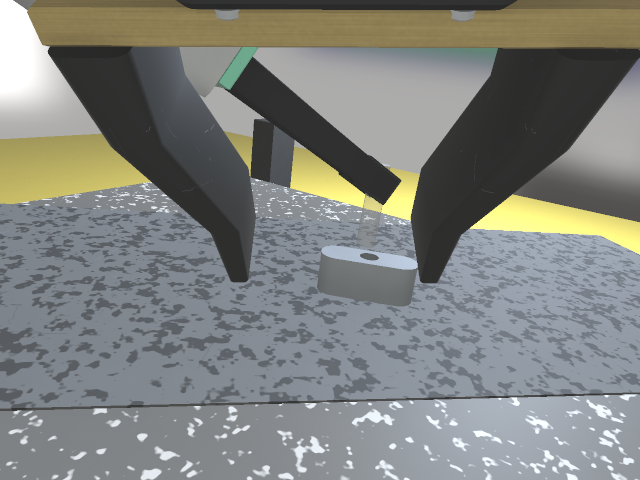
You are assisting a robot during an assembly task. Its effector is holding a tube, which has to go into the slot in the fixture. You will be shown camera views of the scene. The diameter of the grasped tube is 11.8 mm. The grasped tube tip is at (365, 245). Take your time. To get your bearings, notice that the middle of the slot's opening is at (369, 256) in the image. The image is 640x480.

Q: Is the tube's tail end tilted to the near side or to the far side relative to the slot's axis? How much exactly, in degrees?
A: Far side, 4°

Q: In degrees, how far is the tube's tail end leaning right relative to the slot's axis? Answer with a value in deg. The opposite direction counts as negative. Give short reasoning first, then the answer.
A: Tip at (365, 245)
20 mm back along its center line: (371, 215)
If it were straight, that would be at (369, 215)
The difference has a component of 1.3 px right
At about 1.6 px/mm, that's 1.3 / 1.6 = 0.8 mm
Its tail end leans asin(0.8 / 20) = 2° that way, so its tip points left
So: 2

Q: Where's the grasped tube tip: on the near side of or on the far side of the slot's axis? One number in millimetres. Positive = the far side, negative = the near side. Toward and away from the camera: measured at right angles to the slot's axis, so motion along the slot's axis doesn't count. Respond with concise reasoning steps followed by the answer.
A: Tip at (365, 245), slot at (369, 256)
Gap along the axis ≈ 9.0 mm
Pushed straight in, it lands at (363, 258)
Its miss has a component of 2.4 px to the near side
Scale that way ≈ 0.55 px/mm
Offset = 2.4 / 0.55 = 4.4 mm
So: -4.4
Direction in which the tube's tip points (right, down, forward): [-0.16, 0.95, 0.27]
